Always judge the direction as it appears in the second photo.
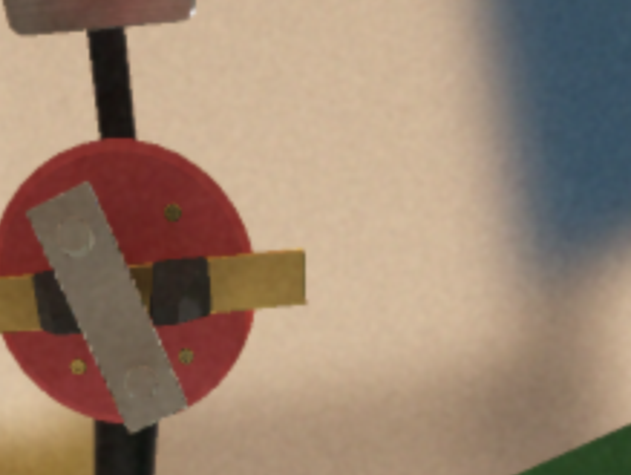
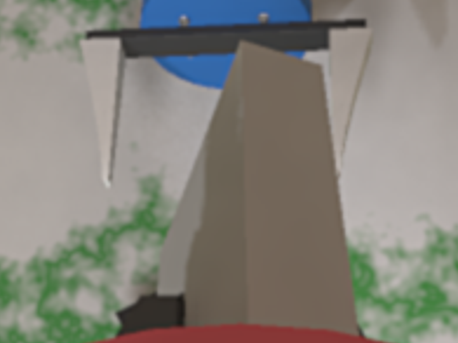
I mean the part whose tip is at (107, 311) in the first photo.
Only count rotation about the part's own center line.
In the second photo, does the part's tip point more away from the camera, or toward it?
away
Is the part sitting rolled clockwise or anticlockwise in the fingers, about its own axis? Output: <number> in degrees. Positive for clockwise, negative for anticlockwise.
+19.0
